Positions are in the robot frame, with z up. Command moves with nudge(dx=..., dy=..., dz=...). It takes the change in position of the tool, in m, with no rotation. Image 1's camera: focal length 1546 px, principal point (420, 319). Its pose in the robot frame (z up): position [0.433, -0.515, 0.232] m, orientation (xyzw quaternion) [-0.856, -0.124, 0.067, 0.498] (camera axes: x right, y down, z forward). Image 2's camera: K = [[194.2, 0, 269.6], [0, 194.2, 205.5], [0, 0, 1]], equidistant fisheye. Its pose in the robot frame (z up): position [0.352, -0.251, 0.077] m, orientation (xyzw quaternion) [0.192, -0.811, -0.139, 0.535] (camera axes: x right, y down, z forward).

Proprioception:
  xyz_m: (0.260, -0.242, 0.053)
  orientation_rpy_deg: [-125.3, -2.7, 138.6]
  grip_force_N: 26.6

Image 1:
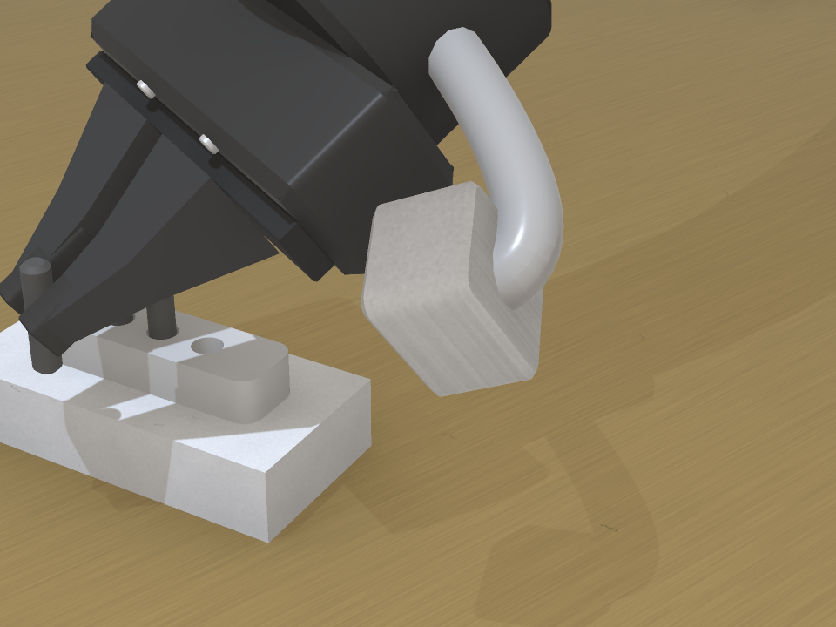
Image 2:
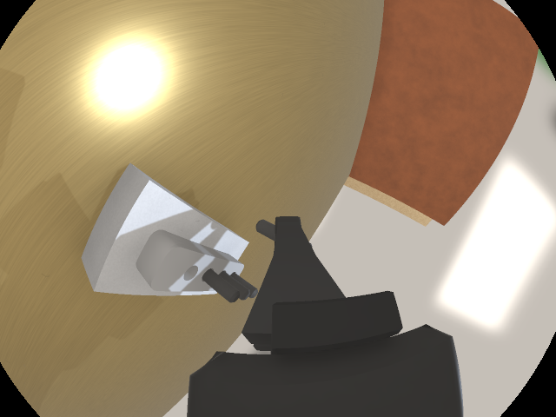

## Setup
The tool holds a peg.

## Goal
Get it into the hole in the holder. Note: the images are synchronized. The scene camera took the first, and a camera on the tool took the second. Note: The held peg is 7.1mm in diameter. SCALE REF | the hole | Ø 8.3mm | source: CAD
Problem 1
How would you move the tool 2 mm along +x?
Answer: nudge(dx=0.002, dy=0.000, dz=0.000)

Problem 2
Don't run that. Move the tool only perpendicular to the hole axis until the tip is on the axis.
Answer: nudge(dx=0.028, dy=0.030, dz=0.000)
